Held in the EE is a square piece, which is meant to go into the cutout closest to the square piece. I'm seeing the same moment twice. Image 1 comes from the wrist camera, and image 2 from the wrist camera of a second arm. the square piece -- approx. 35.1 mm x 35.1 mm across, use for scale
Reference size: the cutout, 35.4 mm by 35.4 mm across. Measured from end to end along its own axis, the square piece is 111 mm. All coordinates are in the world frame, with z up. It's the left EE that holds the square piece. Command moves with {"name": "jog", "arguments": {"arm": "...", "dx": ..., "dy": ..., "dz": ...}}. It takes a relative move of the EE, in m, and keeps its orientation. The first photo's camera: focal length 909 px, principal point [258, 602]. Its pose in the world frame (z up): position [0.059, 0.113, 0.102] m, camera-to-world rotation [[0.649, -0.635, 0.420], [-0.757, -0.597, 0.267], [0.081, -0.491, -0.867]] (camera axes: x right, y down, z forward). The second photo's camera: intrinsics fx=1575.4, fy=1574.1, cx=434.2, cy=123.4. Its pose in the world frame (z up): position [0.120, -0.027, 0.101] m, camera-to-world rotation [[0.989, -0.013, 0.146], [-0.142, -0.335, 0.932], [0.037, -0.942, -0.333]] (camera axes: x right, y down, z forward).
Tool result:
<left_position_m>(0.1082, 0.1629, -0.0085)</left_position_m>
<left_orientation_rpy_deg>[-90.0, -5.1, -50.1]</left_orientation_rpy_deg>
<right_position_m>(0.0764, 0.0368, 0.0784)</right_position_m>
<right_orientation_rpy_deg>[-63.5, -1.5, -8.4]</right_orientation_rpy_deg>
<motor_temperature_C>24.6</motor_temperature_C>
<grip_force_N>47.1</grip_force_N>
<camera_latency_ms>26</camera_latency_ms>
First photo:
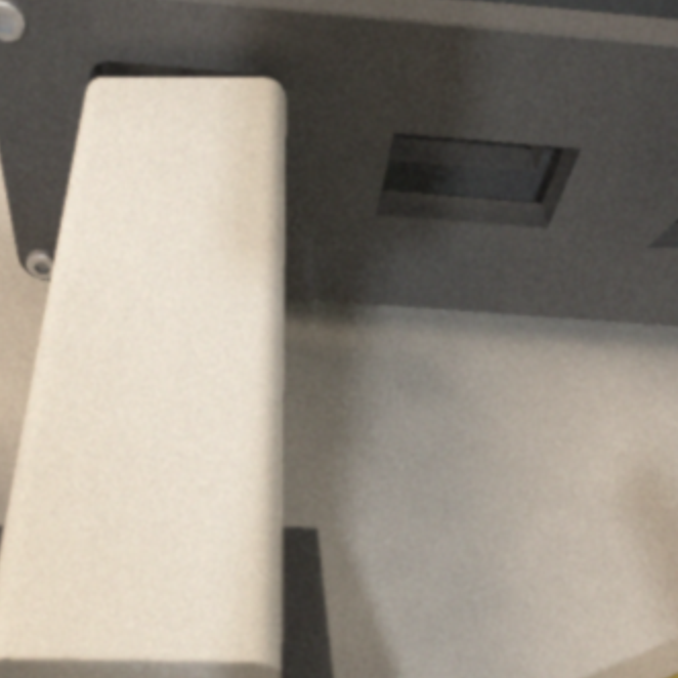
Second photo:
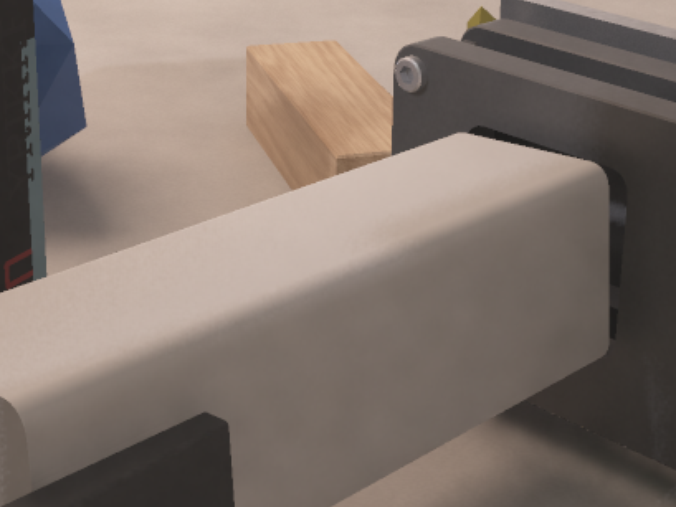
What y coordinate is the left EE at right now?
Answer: 0.1629
